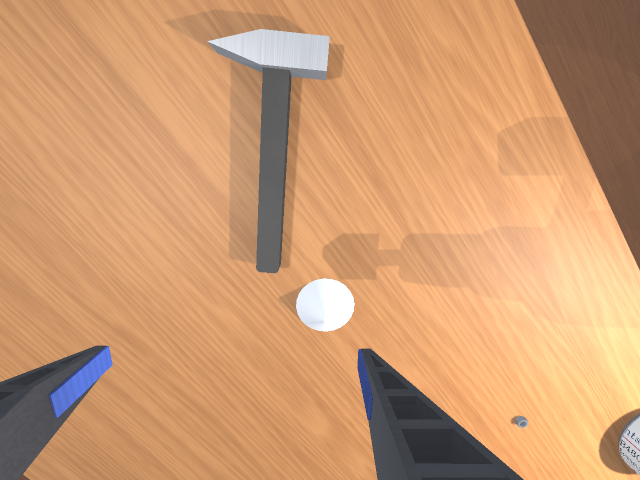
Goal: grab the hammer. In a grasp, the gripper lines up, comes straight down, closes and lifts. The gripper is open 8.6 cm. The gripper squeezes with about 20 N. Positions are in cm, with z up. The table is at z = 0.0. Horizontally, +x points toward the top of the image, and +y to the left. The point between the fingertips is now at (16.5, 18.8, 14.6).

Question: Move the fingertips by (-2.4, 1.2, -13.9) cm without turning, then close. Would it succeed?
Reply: No.

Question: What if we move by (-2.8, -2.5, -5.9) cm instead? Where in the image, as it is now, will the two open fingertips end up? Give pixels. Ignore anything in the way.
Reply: (237, 329) and (385, 331)

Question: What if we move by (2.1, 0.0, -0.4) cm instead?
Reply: (108, 294) and (358, 297)
